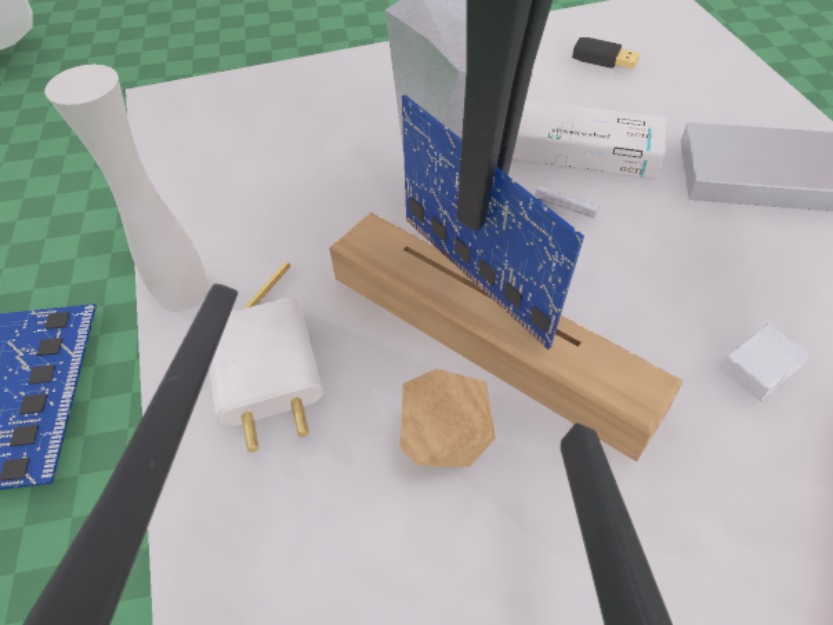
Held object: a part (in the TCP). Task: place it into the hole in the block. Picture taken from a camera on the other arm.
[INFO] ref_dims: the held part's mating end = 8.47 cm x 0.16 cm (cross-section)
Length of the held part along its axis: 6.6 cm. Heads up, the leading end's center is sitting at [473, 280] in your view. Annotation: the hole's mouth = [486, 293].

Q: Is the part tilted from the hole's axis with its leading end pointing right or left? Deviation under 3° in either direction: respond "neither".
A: neither
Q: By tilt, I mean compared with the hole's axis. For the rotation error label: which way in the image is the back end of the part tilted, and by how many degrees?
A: Right, 2°
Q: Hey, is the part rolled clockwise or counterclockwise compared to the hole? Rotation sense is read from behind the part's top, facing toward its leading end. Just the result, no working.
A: clockwise
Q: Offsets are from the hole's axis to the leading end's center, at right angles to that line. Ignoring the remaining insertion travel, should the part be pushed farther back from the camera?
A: No.
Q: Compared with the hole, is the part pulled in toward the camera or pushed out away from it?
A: Pushed out
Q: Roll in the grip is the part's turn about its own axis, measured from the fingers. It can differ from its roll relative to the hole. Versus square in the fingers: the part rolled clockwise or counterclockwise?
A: clockwise
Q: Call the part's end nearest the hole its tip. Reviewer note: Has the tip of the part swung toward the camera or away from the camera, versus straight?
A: The tip has swung 4° away from the camera.
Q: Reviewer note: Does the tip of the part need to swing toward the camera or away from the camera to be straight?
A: The tip needs to swing 4° toward the camera.
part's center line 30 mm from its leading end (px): [478, 232]
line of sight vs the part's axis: 36°
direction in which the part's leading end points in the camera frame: [-0.01, 0.56, 0.83]
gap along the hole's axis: 3 mm
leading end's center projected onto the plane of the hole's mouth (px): [473, 285]
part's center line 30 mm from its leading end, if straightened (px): [476, 227]
